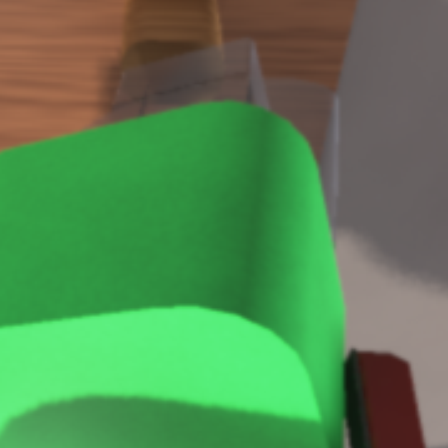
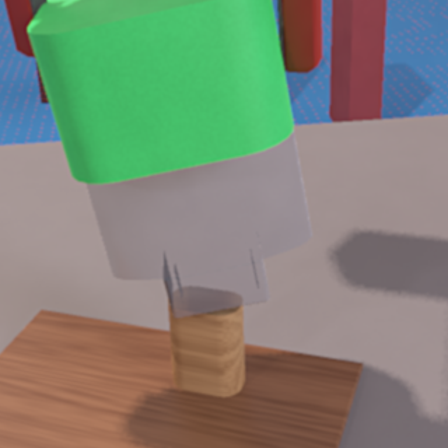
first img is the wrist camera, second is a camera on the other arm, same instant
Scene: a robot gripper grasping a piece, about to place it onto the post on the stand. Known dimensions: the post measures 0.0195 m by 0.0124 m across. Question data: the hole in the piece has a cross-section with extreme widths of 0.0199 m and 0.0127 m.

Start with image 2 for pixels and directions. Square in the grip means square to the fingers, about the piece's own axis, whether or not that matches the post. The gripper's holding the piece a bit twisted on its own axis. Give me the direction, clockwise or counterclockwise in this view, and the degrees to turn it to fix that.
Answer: Clockwise, 21°
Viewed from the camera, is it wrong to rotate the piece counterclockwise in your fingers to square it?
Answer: Yes
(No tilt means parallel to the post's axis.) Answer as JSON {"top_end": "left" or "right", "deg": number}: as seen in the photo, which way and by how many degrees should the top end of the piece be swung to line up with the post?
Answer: {"top_end": "right", "deg": 10}
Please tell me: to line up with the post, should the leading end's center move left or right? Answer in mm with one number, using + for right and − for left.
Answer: -3.9
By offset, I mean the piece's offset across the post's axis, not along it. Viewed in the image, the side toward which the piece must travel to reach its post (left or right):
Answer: Left
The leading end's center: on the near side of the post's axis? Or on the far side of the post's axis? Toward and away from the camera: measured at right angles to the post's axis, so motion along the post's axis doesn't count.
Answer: Near side
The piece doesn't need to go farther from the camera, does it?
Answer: Yes, it does.
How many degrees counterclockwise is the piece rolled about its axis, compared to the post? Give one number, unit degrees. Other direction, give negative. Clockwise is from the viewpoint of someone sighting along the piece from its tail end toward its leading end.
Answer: +21
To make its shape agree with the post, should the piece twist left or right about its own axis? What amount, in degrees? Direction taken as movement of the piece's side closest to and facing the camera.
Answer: Left, 21°
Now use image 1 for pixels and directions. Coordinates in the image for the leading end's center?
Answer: (198, 97)
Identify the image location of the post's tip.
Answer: (172, 74)
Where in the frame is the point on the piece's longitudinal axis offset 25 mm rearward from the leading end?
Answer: (180, 182)
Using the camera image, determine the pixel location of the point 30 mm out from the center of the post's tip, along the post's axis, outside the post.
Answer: (175, 166)
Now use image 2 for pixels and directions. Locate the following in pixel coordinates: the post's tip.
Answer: (205, 300)
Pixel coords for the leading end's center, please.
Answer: (220, 292)
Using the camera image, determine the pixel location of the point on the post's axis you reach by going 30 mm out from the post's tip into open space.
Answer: (200, 196)
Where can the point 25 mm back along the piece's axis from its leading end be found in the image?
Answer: (199, 206)
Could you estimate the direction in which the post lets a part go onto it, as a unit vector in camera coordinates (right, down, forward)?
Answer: [0.05, 0.90, 0.43]
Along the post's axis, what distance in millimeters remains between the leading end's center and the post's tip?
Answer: 4.5 mm
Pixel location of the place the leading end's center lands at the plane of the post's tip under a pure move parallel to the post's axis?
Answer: (220, 307)
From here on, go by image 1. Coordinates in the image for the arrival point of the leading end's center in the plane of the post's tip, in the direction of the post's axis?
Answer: (197, 84)
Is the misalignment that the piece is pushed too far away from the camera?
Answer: Yes
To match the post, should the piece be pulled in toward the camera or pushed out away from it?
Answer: Pulled in
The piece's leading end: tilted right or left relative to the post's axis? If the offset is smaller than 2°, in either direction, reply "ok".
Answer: Right
